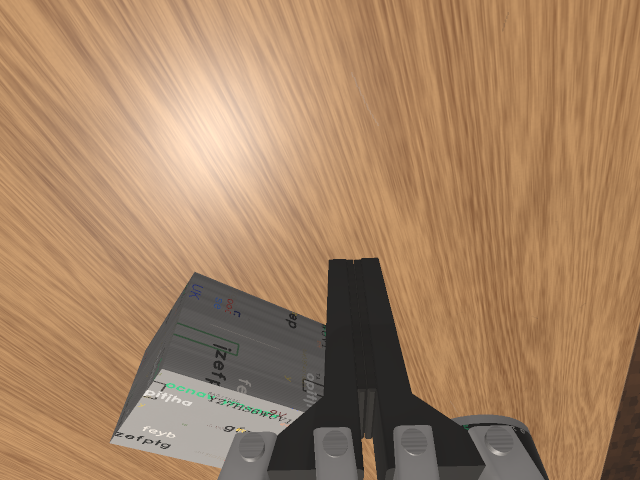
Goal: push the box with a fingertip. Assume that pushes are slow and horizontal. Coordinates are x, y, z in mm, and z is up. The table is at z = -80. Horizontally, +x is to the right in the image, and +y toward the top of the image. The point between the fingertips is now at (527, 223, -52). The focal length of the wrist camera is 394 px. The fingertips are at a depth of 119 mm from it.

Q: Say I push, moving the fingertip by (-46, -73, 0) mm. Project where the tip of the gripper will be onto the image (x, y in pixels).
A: (235, 406)

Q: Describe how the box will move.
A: It slides along with almost no turn.
